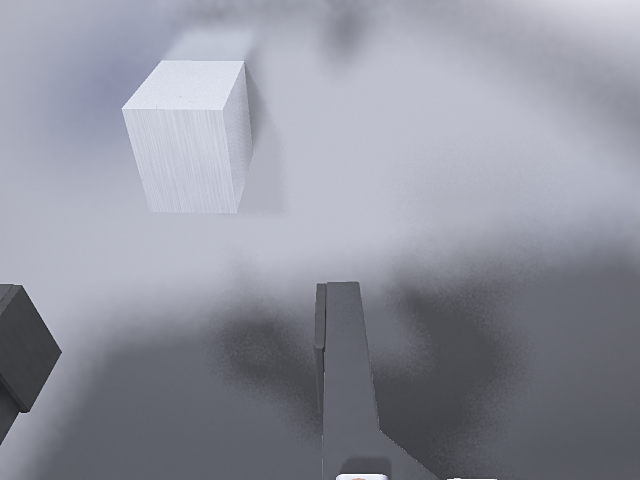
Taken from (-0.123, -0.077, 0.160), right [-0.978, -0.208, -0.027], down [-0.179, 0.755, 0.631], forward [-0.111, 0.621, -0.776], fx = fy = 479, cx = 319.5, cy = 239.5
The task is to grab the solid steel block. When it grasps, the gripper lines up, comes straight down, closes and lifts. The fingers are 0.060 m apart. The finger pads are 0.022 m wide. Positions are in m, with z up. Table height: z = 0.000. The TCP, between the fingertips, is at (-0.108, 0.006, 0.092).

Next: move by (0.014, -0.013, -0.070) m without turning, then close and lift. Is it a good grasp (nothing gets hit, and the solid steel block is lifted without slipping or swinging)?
Yes

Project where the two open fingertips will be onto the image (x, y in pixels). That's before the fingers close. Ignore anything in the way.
(99, 114) and (290, 110)
